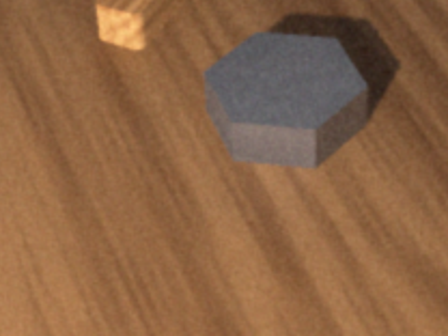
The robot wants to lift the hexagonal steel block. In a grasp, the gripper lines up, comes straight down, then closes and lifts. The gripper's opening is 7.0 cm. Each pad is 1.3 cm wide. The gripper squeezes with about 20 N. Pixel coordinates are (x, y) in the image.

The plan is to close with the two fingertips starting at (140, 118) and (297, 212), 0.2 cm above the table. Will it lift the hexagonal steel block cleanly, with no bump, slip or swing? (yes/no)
no
